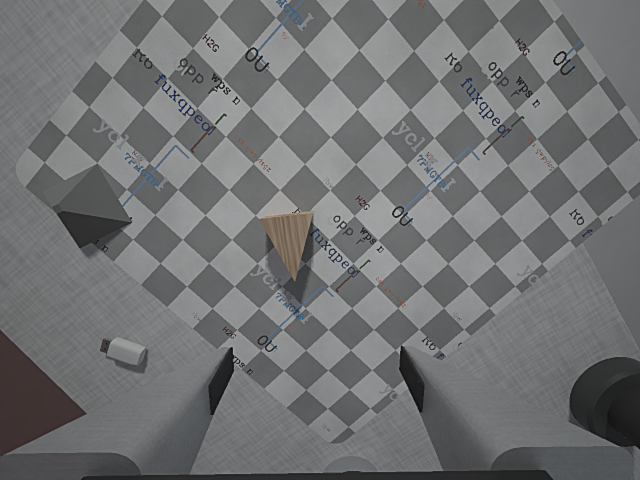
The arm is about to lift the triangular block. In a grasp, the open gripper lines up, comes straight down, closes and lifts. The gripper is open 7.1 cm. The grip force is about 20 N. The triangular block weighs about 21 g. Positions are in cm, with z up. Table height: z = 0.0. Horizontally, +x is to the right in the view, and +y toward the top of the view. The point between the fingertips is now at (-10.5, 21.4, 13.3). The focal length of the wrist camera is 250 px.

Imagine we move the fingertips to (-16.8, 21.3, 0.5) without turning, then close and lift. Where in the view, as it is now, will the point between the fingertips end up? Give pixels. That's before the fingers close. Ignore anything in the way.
(249, 272)

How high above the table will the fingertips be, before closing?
0.5 cm

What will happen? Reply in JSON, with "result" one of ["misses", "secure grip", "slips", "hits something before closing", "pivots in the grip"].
{"result": "hits something before closing"}
